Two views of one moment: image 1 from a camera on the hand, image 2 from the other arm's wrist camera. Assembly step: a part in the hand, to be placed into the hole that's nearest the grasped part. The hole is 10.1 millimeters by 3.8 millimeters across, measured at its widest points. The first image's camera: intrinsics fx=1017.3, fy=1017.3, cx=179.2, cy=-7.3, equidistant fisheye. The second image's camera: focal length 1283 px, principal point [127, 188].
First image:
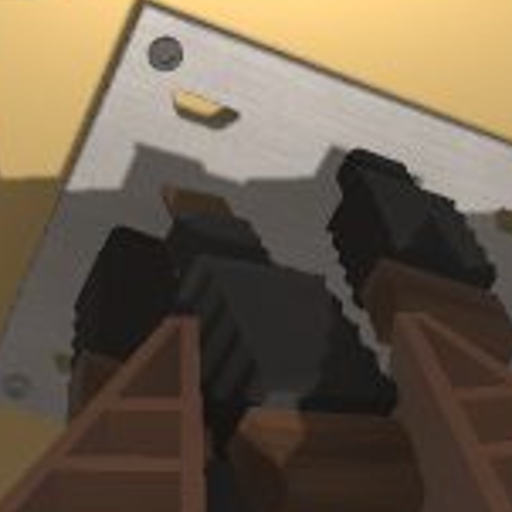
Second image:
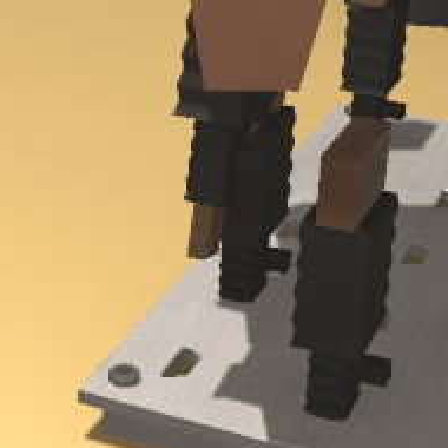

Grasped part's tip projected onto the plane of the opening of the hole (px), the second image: [199, 374]
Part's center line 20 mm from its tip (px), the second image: [223, 125]
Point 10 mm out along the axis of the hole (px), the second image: [185, 308]
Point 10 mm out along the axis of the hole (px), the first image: [208, 142]
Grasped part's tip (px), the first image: [188, 198]
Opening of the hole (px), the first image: [203, 113]
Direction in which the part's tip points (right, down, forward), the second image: [-0.13, 0.97, 0.19]
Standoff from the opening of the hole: 21 mm
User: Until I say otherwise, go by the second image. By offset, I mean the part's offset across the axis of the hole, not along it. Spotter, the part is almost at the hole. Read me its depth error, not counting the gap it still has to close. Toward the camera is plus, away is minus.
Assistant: +3 mm
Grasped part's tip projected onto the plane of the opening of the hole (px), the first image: [180, 129]
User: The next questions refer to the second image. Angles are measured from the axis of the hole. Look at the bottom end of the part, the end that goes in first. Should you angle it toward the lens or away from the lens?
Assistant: away
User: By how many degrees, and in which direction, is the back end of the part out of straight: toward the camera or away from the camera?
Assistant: 14°, away from the camera
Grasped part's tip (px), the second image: [204, 254]
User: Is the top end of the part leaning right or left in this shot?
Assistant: Right.
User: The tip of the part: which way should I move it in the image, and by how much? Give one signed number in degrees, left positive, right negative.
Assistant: -6°
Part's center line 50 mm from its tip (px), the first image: [349, 495]
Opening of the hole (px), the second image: [183, 362]
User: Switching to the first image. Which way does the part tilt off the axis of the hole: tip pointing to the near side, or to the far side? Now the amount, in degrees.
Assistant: Near side, 8°
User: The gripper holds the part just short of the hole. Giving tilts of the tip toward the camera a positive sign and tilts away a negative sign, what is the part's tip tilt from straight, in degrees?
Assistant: +8°
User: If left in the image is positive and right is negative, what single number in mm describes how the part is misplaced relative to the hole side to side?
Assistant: +4 mm
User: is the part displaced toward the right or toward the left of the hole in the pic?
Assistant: toward the left
